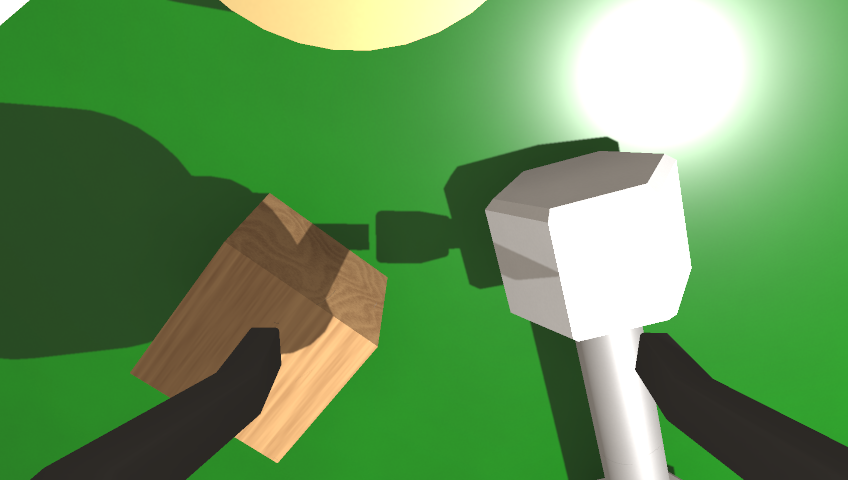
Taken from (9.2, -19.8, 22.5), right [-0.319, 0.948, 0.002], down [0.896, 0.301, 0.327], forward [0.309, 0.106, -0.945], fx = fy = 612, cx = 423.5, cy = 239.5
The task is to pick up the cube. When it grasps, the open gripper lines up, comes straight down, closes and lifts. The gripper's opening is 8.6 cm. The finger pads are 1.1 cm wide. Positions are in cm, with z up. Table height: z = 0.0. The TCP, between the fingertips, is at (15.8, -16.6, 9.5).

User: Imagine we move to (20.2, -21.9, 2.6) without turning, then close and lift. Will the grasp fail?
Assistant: No
